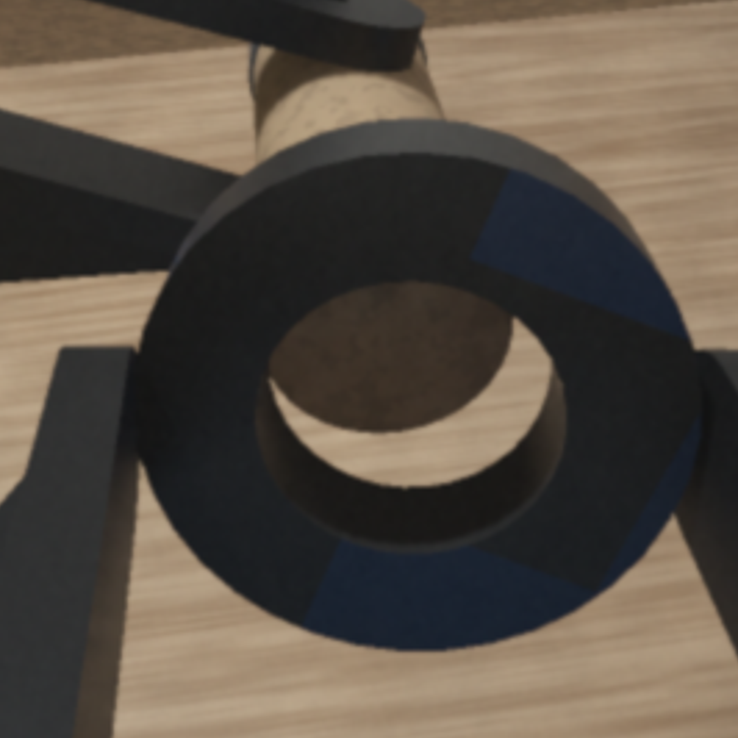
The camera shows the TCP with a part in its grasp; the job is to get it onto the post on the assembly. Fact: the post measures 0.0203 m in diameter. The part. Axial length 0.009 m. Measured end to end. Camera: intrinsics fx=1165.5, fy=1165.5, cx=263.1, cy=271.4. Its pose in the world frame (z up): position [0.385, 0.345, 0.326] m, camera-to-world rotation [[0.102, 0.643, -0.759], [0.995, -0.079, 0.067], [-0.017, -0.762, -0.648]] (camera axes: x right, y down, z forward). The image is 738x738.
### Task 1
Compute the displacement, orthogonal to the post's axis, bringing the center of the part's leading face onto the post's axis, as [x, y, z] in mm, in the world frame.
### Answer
[0.2, -0.9, -1.5]
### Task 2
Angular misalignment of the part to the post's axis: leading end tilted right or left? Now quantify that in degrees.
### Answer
5° right
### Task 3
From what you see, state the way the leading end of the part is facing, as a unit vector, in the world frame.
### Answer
[-0.93, 0.20, -0.31]
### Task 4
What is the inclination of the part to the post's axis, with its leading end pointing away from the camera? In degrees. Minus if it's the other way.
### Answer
11
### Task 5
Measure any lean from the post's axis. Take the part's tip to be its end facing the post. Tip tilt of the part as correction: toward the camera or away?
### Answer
As correction, the tip should be tilted 11° toward the camera.
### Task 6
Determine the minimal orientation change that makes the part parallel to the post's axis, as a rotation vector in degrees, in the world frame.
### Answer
[0, 10, 7]
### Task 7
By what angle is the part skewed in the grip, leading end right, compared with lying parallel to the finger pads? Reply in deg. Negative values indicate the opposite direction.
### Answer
7
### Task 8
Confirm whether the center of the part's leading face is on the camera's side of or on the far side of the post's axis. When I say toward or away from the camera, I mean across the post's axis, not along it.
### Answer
Camera's side
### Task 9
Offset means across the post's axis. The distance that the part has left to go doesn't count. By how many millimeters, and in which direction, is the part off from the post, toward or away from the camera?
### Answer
1 mm toward the camera
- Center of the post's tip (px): (386, 334)
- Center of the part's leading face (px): (407, 366)
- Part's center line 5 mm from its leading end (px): (408, 397)
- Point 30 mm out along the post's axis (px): (440, 630)
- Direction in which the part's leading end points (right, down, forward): [0.11, -0.37, 0.92]
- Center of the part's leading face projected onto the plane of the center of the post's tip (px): (398, 318)
